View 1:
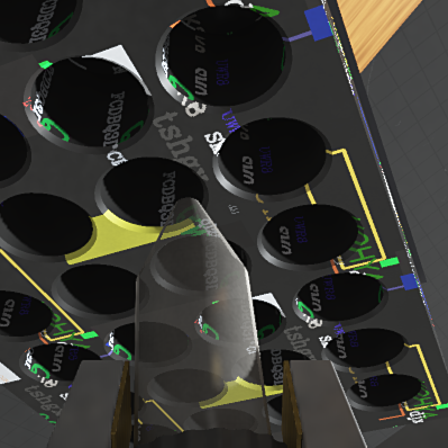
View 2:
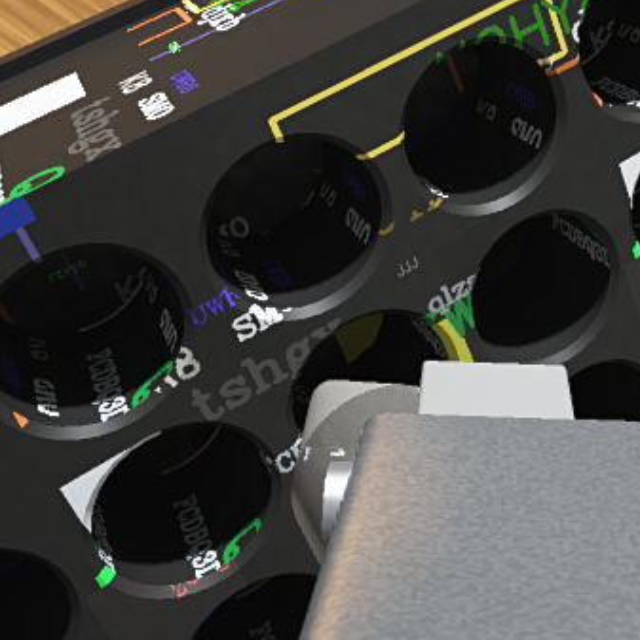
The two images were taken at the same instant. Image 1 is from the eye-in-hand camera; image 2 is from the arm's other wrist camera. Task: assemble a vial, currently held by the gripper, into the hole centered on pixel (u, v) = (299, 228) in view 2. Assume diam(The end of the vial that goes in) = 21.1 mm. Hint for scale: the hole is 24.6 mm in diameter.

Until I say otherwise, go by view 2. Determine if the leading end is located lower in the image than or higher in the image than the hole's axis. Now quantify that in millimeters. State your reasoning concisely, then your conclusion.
Leading end at (330, 399), hole at (299, 228)
Gap along the axis ≈ 12.5 mm
Pushed straight in, it lands at (302, 355)
Its miss has a component of 126.5 px down in the image
Scale that way ≈ 6.67 px/mm
Offset = 126.5 / 6.67 = 19.0 mm
Answer: Lower, 19.0 mm
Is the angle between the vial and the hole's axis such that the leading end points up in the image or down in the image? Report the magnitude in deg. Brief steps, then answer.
Leading end at (330, 399)
10 mm back along its center line: (355, 435)
If it were straight, that would be at (355, 440)
The difference has a component of 4.5 px up in the image
At about 7.26 px/mm, that's 4.5 / 7.26 = 0.6 mm
Its back end leans asin(0.6 / 10) = 3° that way, so its leading end points down in the image
Answer: Down, 3°
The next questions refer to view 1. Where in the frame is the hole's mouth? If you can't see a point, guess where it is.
(272, 162)
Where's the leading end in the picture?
(187, 206)
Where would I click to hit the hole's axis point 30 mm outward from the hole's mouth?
(286, 275)
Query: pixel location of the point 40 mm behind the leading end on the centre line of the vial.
(199, 394)
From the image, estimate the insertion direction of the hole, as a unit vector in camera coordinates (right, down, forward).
[-0.01, -0.65, 0.76]
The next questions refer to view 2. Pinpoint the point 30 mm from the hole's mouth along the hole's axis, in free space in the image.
(377, 324)
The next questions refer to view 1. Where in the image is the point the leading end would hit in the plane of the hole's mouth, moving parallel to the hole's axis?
(187, 163)
